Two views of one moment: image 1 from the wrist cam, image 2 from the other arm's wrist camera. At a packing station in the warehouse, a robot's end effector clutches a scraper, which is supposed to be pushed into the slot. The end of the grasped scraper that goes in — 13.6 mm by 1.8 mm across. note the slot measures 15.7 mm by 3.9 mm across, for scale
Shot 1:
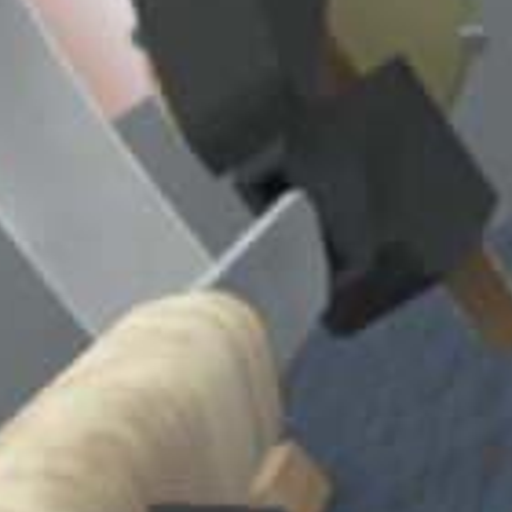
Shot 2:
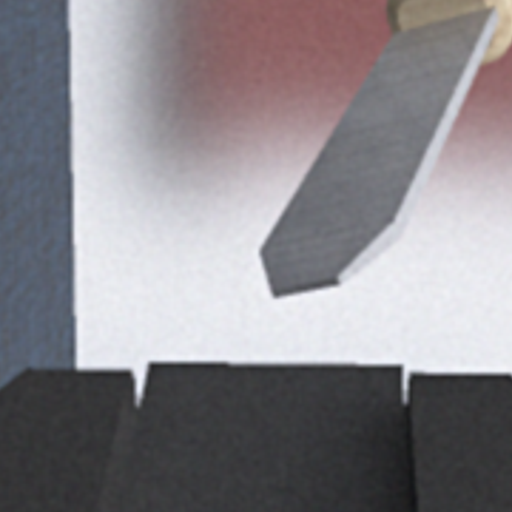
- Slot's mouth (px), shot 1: [302, 230]
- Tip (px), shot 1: [317, 237]
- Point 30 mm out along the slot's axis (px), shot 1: [302, 325]
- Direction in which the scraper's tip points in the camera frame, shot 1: [0.25, -0.30, 0.92]
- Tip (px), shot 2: [305, 288]
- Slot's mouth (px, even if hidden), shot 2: [276, 401]
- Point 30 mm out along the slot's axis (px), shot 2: [290, 220]
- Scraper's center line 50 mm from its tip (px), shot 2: [418, 76]
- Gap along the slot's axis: 12 mm
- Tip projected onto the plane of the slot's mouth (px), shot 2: [301, 366]
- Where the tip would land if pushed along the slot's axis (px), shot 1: [316, 203]
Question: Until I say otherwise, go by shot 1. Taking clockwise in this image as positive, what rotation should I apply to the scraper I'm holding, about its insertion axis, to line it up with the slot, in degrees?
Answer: -21°
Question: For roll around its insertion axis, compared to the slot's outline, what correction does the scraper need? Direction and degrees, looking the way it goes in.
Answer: Counterclockwise 21°
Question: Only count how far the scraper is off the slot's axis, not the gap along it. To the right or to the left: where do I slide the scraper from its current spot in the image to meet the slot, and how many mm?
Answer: To the left, 2 mm
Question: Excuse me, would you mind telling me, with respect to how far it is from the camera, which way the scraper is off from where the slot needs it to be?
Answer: Too near the camera
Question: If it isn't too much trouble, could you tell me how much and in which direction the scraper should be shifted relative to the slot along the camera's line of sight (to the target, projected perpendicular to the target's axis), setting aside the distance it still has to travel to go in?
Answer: 4 mm away from the camera
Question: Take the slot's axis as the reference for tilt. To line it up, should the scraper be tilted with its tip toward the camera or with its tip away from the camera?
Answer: Tilt it 11° with its tip toward the camera.
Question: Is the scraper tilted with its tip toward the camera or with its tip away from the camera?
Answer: It's tilted 11° with its tip away from the camera.
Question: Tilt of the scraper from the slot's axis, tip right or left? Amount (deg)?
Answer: Right, 9 degrees
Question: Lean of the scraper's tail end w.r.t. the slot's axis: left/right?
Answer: Left
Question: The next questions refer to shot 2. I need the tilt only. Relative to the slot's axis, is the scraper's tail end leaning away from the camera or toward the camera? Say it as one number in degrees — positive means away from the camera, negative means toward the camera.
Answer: 0
